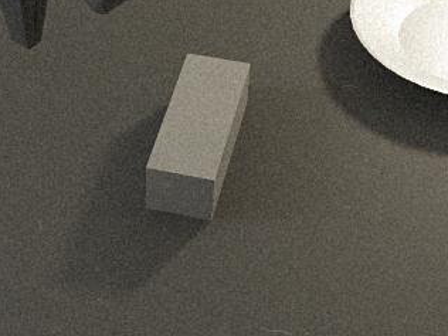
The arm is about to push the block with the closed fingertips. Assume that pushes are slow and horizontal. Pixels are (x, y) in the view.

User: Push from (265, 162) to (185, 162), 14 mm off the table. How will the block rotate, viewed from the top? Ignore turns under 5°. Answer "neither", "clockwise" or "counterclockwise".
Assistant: clockwise

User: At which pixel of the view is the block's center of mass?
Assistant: (199, 134)

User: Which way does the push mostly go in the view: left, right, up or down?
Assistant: left
